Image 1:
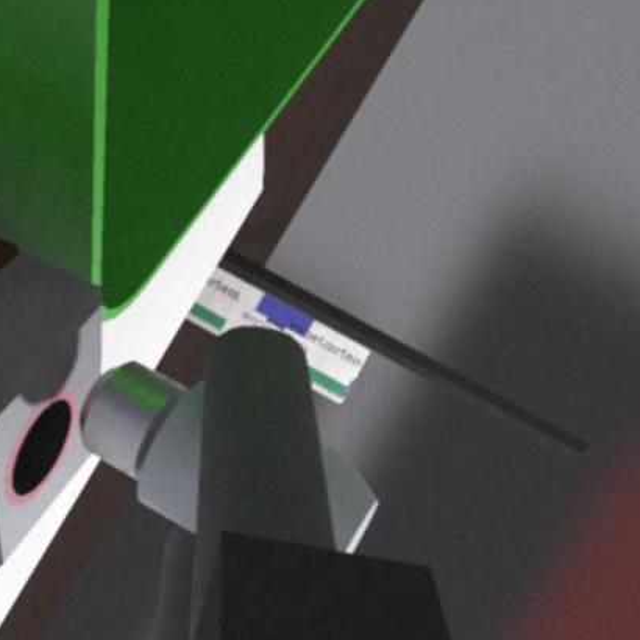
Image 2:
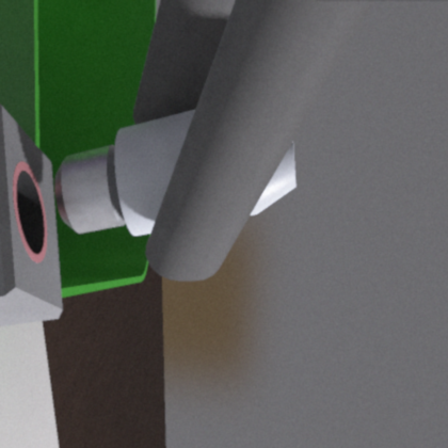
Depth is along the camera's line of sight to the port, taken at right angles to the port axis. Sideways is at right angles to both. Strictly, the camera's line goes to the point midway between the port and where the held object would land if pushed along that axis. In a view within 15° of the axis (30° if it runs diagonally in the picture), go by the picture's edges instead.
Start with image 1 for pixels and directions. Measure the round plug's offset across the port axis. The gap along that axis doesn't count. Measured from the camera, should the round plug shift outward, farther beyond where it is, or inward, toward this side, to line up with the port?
Inward
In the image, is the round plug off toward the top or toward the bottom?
Top
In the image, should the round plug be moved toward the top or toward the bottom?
Bottom
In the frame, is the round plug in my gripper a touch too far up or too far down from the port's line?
up
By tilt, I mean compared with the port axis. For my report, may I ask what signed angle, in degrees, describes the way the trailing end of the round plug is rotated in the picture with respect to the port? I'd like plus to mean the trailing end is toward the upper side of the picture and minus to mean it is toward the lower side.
-4°
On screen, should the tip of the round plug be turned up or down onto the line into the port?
down
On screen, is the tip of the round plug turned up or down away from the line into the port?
up
